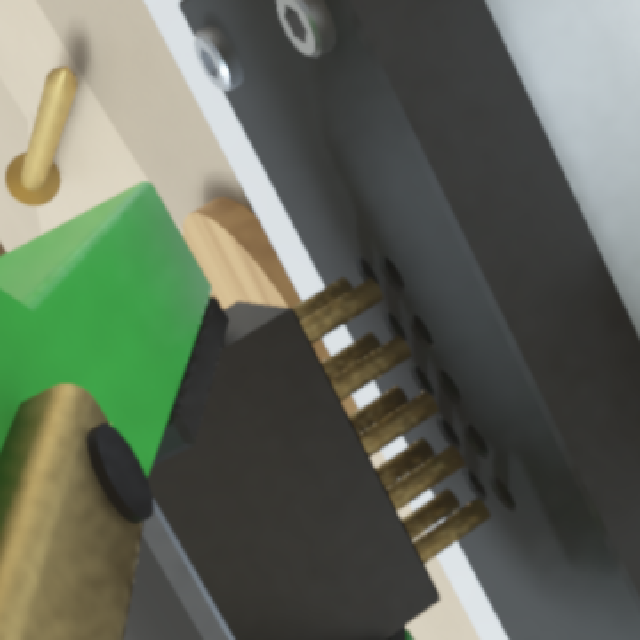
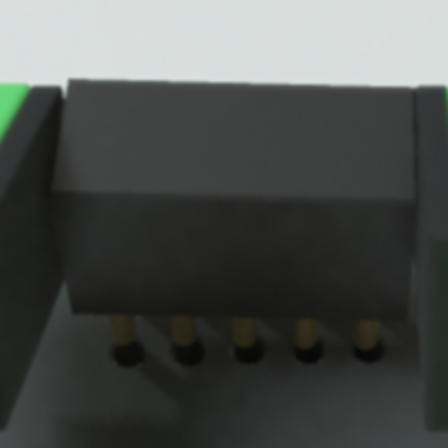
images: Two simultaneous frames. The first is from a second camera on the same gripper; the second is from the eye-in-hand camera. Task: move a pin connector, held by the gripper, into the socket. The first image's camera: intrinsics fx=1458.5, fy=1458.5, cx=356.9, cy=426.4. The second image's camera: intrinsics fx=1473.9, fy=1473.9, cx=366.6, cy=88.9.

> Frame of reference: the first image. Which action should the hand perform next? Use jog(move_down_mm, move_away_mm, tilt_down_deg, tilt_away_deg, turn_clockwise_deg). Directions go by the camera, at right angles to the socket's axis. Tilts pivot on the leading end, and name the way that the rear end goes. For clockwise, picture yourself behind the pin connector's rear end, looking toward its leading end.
jog(-0.2, -0.2, -1, 2, -2)
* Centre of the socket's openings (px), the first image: (435, 384)
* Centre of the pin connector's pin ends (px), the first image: (415, 398)
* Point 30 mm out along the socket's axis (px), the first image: (117, 586)
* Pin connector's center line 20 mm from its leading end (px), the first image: (210, 533)
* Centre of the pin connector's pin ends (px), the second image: (246, 310)
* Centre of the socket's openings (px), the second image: (249, 324)
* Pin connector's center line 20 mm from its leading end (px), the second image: (239, 167)
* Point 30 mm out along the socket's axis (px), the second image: (239, 89)
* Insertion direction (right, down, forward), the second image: [-0.03, 0.68, 0.74]
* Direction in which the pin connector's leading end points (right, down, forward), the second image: [-0.04, 0.65, 0.76]
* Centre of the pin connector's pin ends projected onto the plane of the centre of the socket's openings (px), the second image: (247, 323)
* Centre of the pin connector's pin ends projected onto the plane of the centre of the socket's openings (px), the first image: (435, 386)
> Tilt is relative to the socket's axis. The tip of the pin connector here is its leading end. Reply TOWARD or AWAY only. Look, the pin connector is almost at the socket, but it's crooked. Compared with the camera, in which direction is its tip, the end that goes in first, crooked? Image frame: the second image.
AWAY
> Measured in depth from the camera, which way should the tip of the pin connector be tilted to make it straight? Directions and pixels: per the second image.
Toward the camera
